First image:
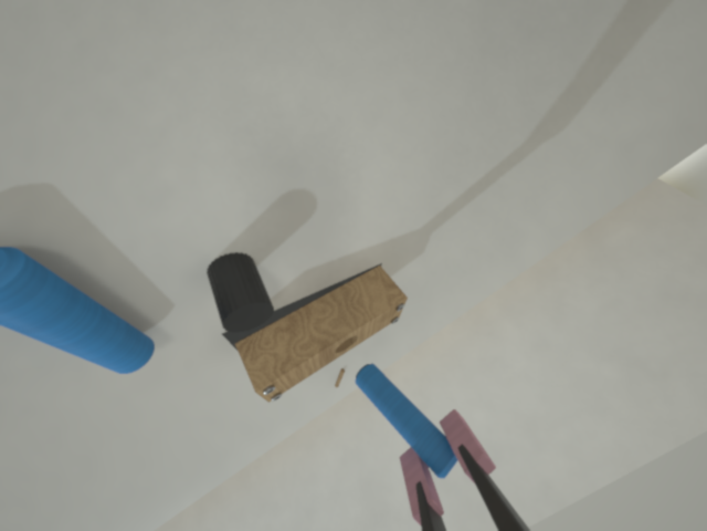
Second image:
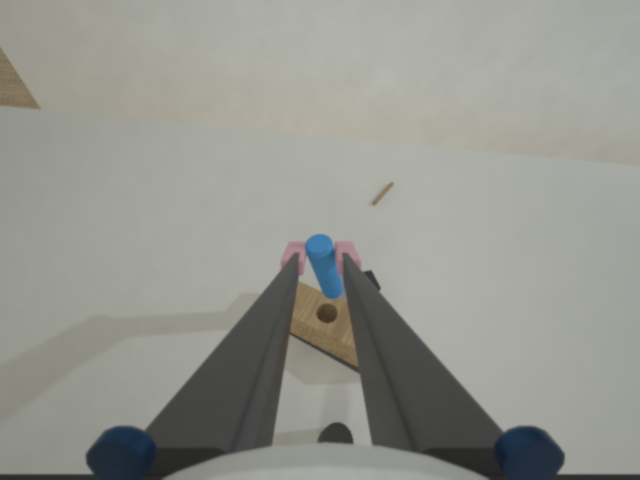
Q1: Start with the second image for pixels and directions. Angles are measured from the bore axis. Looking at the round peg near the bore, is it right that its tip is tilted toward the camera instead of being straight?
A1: No
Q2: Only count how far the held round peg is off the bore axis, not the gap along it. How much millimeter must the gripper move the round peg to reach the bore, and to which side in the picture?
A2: 2 mm to the left
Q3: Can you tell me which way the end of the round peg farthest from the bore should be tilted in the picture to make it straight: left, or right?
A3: Right
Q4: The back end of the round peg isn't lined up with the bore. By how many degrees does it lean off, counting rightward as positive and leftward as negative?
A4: -11°
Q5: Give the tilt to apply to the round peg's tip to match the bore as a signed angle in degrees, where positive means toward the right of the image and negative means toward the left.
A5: -11°
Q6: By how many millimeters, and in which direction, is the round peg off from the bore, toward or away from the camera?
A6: 10 mm away from the camera
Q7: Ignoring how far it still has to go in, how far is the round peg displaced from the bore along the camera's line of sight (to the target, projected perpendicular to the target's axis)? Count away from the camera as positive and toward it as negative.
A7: +10 mm
